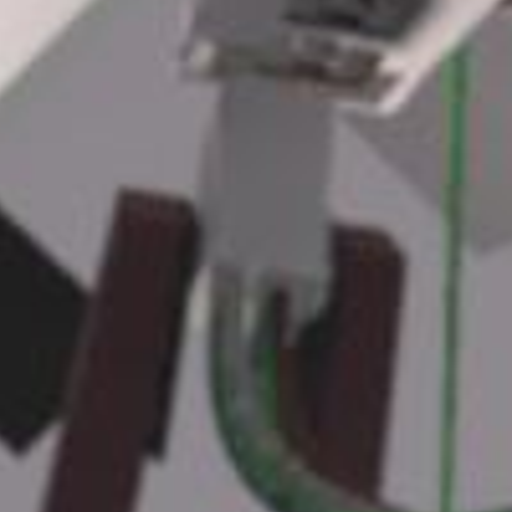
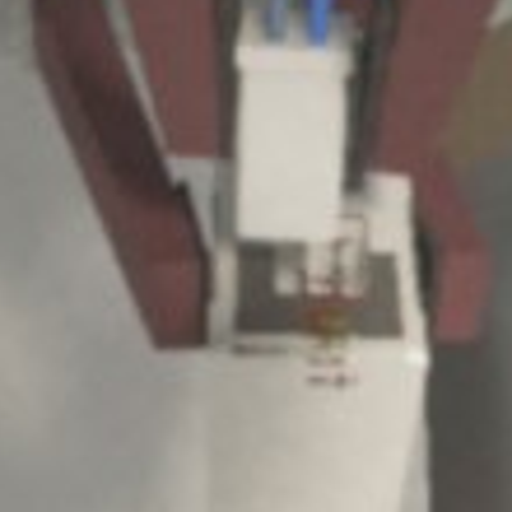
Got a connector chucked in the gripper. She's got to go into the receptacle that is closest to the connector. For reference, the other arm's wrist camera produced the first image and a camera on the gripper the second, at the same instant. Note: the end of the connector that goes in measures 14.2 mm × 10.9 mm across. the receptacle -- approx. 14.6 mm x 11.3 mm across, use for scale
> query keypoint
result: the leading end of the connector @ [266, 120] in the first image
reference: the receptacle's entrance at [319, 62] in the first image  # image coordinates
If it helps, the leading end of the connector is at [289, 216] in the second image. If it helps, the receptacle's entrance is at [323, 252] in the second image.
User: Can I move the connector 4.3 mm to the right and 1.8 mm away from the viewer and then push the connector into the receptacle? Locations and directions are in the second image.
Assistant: No. Tilt the connector's tail end 18 degrees toward the viewer, pivoting on its leading end. Turn it 4 degrees anticlockwise, as seen from its tail end. Then make that move, and guide it straight in.

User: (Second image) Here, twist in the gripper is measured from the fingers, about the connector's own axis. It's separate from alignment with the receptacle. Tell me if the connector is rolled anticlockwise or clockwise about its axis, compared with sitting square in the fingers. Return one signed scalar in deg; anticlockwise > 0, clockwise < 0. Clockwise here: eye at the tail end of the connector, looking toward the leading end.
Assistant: -1
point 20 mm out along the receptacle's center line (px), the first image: [296, 262]
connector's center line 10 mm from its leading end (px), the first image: [258, 210]
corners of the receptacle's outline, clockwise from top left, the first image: [272, 32], [389, 53], [361, 88], [254, 70]
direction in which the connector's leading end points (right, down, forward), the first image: [0.06, -0.96, 0.28]
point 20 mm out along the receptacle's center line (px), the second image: [338, 102]
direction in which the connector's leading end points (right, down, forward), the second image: [-0.06, 0.80, 0.60]
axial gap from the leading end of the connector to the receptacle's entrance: 6.2 mm
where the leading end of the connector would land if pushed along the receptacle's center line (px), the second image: [286, 259]
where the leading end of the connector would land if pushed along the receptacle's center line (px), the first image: [273, 58]

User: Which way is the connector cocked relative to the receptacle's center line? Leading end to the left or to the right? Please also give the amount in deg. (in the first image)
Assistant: 2 degrees left

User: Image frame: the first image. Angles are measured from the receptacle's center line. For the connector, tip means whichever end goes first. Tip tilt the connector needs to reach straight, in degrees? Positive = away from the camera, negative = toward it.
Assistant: -18°

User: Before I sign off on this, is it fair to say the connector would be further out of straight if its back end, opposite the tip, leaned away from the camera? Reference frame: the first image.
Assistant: No
